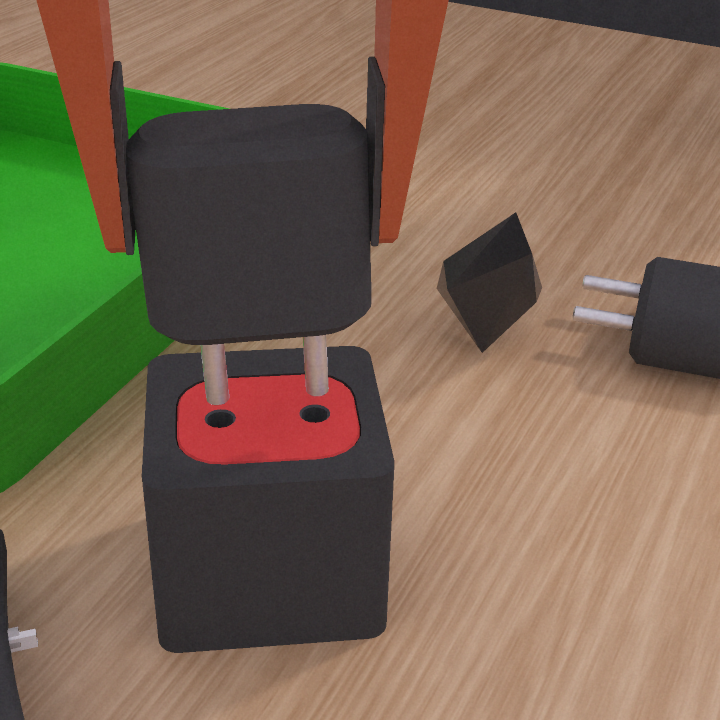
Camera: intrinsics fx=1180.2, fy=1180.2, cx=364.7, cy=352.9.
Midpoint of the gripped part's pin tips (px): (268, 396)
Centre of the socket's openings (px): (267, 415)
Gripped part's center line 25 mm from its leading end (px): (258, 280)
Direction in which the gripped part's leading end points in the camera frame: [0.03, 0.85, 0.52]
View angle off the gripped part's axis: 57°
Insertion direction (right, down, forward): [-0.02, 0.83, 0.55]
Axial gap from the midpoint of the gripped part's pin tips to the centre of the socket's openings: 10 mm
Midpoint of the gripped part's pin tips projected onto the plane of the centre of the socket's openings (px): (269, 438)
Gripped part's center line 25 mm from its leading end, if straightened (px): (265, 282)
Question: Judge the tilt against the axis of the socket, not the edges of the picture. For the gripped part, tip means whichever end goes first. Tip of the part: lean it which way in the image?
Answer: Left
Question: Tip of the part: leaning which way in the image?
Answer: Right
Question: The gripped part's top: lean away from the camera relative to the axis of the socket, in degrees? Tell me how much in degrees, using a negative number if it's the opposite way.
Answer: 2
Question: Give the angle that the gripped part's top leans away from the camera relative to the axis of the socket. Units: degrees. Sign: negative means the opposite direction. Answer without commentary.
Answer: 2
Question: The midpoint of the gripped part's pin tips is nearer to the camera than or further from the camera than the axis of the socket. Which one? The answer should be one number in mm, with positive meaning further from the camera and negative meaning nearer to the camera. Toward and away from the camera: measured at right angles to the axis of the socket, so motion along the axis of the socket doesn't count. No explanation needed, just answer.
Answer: -8
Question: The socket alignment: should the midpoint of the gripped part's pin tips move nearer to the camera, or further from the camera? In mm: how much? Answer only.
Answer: 8 mm further
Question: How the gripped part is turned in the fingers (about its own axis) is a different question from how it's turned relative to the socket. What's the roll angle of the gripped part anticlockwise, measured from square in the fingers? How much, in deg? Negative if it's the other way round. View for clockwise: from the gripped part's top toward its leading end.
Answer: 0
